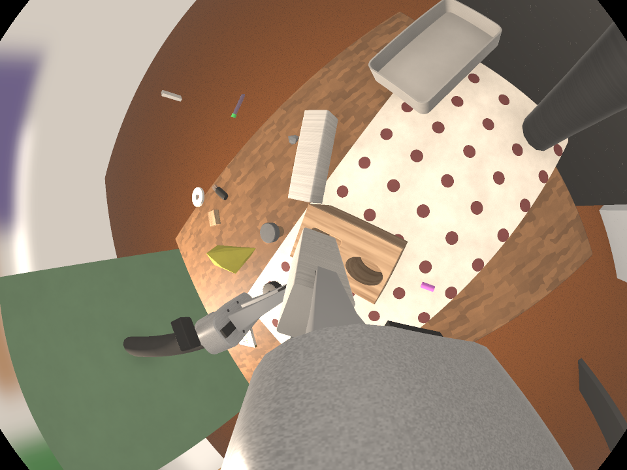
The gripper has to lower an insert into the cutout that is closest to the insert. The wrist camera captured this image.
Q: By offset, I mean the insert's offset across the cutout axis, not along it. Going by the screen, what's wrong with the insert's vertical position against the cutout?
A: It's high
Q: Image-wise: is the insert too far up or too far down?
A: Too far up
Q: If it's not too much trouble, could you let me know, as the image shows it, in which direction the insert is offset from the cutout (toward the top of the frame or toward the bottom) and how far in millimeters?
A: Toward the top of the frame, 3.0 mm
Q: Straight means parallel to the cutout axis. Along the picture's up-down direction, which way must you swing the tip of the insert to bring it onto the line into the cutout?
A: Downward
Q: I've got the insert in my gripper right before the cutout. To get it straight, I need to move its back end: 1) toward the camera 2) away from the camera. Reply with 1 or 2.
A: 2
